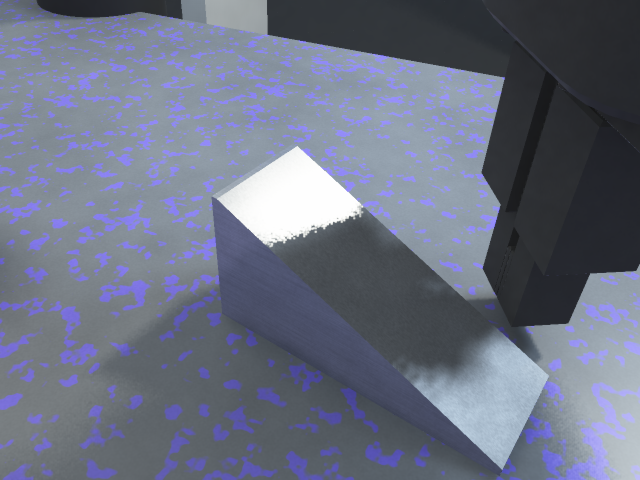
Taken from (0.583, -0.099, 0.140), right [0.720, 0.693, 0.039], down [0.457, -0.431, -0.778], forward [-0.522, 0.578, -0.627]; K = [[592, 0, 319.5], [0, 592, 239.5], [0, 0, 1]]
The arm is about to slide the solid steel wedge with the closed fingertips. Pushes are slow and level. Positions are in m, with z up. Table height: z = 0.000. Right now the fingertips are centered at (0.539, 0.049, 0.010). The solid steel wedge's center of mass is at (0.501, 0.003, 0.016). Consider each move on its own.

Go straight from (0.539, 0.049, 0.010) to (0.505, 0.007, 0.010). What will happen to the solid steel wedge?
It slides, and turns clockwise by about 40° (seen from above).

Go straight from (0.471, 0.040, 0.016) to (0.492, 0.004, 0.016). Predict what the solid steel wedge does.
It slides, and turns counterclockwise by about 30° (seen from above).

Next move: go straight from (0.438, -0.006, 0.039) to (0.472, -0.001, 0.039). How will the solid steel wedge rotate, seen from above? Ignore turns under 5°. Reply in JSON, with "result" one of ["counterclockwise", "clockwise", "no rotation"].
{"result": "no rotation"}

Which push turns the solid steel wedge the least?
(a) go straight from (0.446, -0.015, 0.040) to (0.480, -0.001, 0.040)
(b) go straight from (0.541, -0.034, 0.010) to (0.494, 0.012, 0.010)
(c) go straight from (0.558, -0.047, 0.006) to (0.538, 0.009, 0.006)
(a)

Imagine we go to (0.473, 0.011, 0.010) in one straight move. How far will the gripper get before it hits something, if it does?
About 0.013 m
